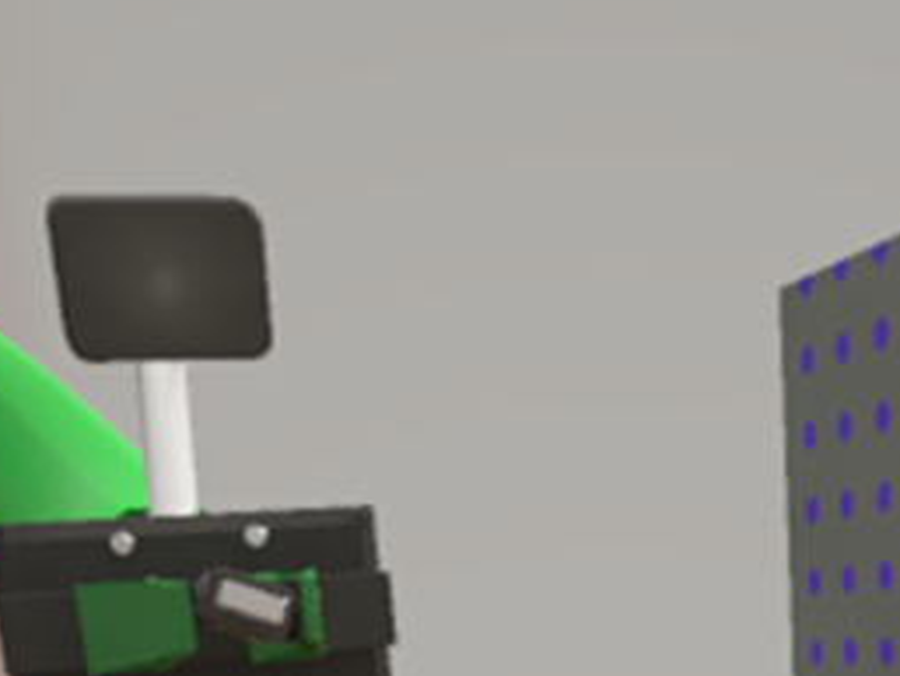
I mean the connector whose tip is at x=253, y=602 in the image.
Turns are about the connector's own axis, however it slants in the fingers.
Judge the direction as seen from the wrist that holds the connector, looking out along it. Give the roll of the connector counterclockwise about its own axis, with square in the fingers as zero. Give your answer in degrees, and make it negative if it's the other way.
22
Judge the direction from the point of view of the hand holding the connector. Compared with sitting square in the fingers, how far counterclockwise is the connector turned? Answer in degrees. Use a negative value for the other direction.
22
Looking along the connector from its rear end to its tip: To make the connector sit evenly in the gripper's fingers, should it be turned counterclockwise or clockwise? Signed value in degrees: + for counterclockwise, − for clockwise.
-22
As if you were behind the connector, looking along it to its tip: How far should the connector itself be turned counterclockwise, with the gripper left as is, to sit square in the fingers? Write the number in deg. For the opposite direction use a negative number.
-22
